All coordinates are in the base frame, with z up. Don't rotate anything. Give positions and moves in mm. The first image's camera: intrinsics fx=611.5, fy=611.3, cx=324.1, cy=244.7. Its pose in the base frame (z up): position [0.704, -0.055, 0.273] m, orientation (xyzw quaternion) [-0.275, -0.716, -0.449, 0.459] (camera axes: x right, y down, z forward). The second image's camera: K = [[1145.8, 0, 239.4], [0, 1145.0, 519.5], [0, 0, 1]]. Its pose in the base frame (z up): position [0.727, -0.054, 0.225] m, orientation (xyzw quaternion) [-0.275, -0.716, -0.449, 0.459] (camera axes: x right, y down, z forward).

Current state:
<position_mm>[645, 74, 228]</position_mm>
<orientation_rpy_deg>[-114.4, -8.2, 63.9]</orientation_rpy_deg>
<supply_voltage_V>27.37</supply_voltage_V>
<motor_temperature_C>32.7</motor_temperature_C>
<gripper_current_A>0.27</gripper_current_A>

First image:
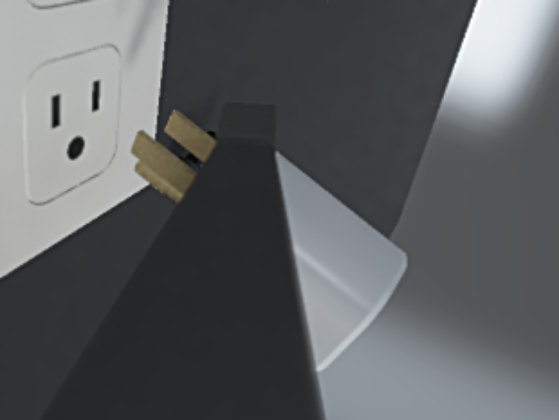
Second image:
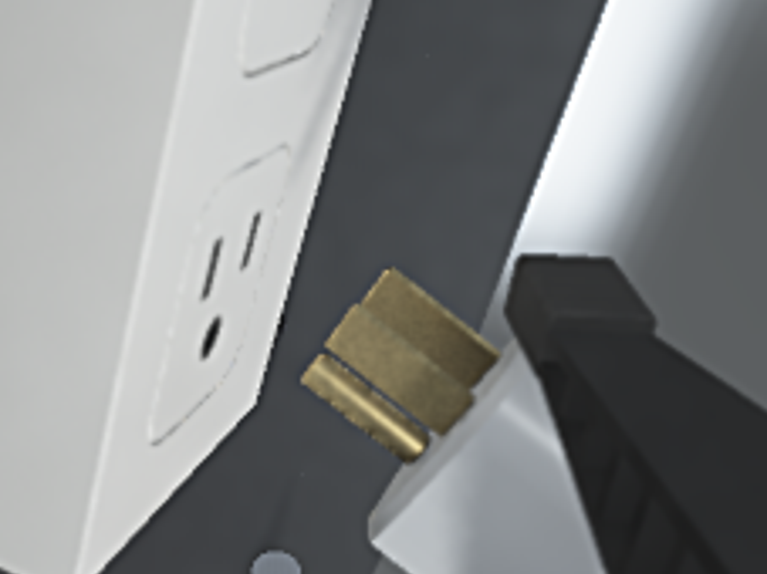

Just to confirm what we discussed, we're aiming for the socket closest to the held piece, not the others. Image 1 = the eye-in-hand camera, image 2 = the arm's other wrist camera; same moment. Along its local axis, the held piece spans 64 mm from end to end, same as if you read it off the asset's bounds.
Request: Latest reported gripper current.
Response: 0.27 A

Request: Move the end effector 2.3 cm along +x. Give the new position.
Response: [668, 74, 228]
